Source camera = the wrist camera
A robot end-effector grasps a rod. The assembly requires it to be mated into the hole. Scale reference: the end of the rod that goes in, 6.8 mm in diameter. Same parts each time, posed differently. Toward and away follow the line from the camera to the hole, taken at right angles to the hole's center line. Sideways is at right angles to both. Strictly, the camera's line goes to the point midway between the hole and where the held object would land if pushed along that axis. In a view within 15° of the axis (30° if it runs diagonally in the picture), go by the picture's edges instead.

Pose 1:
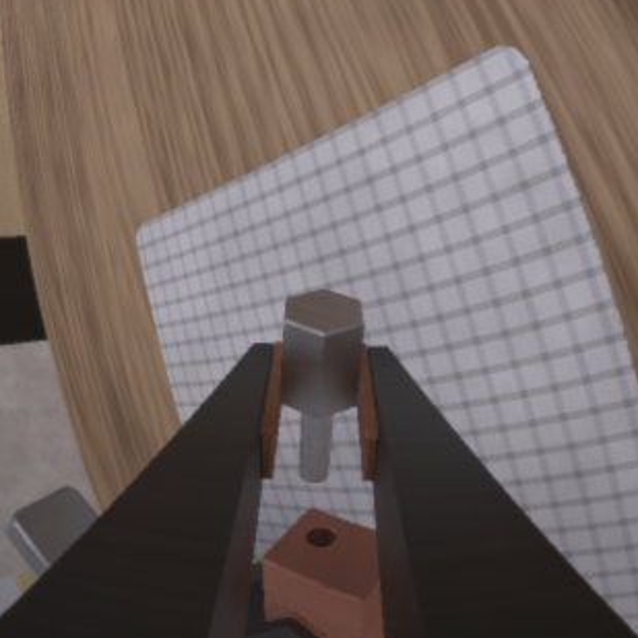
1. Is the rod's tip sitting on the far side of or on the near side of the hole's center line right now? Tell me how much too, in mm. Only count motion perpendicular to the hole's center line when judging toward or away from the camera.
0.2 mm to the far side
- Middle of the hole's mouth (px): (320, 536)
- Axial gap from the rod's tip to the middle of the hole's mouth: 22.3 mm

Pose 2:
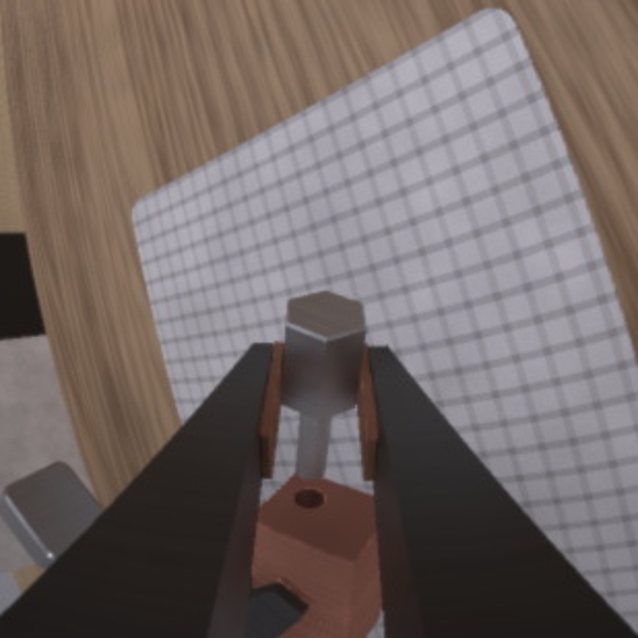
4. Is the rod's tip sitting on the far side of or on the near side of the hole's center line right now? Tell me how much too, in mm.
2.0 mm to the near side
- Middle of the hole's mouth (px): (309, 497)
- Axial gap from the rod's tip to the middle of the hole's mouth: 11.0 mm

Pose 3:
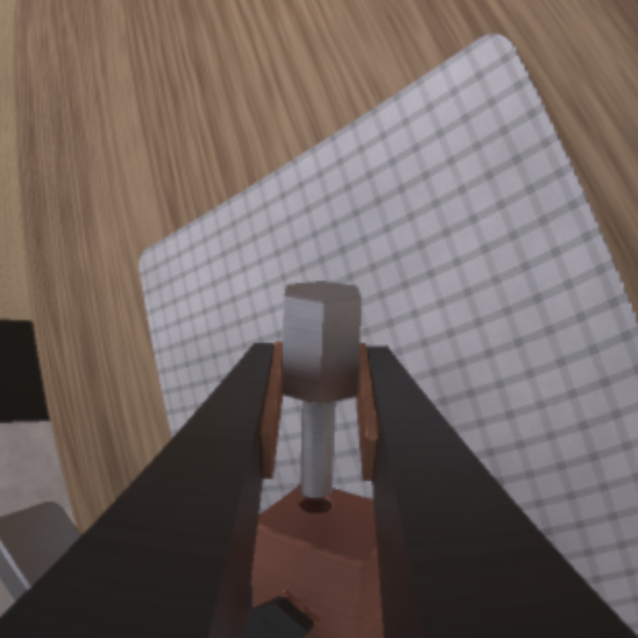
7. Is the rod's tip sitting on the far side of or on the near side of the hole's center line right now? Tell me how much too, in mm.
5.1 mm to the near side
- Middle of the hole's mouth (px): (316, 503)
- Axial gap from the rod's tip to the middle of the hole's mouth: 6.9 mm

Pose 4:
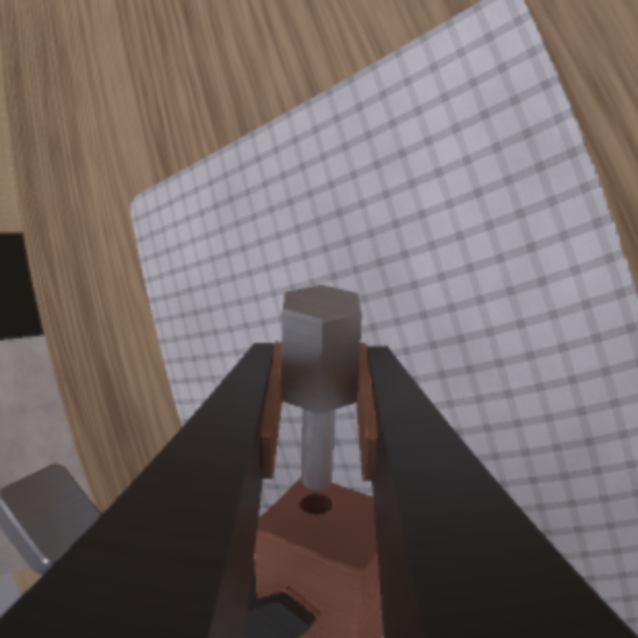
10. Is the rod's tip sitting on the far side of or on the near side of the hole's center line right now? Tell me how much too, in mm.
0.0 mm
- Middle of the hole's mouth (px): (316, 502)
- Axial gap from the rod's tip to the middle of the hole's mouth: 7.0 mm

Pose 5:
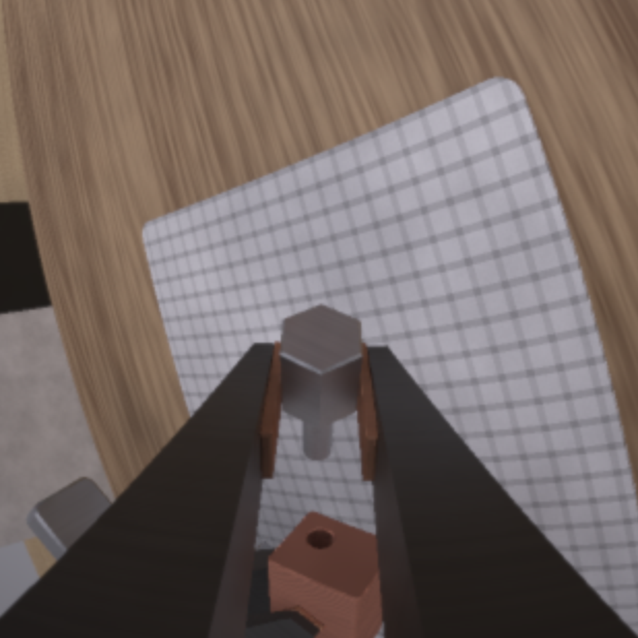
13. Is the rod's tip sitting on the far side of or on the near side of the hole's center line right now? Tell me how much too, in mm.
0.1 mm to the far side
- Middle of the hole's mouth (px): (320, 538)
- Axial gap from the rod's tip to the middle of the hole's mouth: 37.0 mm

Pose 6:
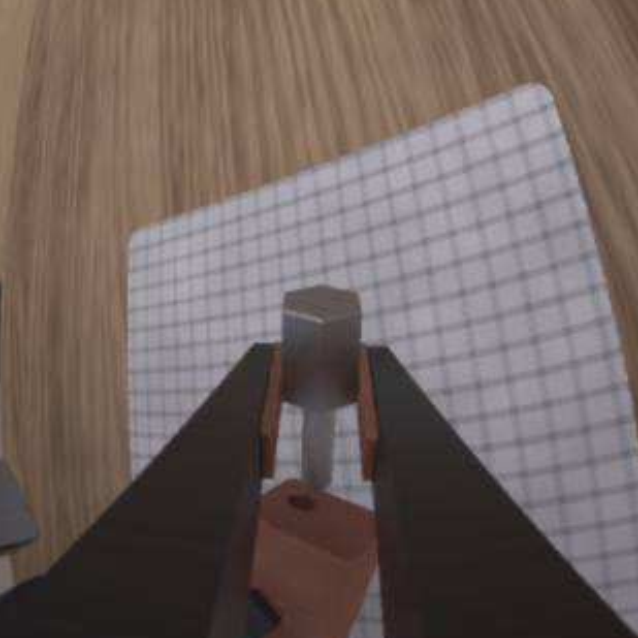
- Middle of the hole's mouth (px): (302, 501)
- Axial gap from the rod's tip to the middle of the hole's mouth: 6.0 mm

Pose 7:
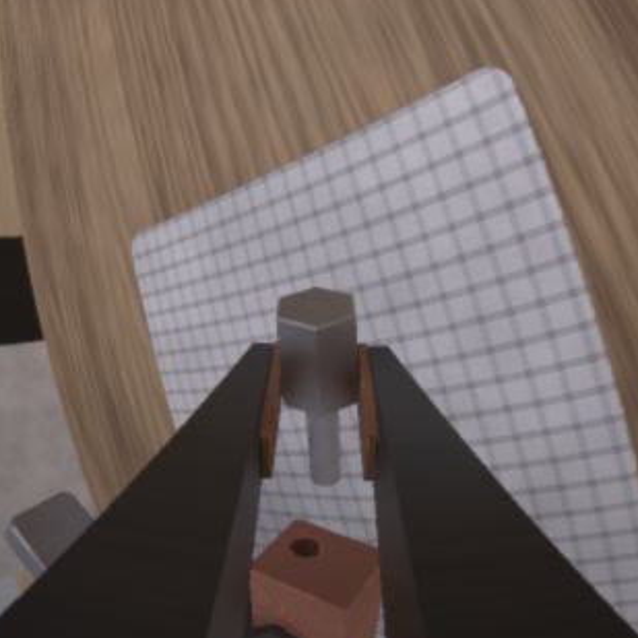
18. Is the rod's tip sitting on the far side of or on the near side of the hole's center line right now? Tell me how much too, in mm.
3.1 mm to the near side
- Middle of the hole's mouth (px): (305, 546)
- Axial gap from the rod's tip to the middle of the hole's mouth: 29.3 mm

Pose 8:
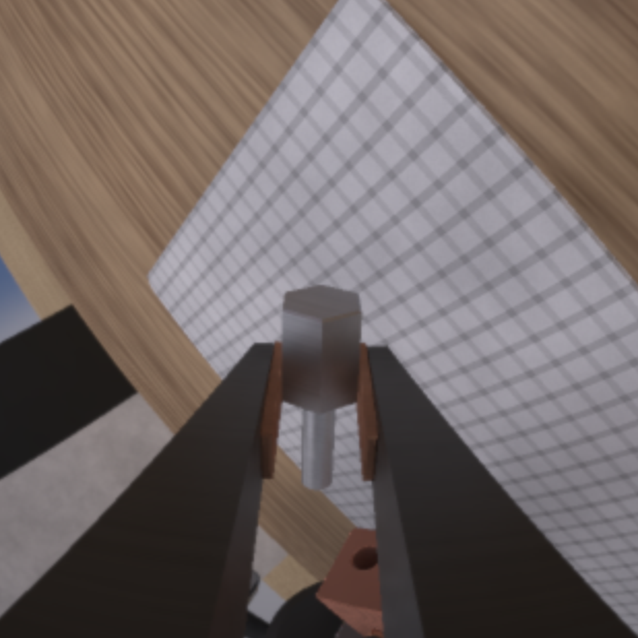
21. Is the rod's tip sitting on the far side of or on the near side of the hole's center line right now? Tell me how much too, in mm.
3.5 mm to the far side
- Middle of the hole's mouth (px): (365, 557)
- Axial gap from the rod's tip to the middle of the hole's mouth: 30.4 mm
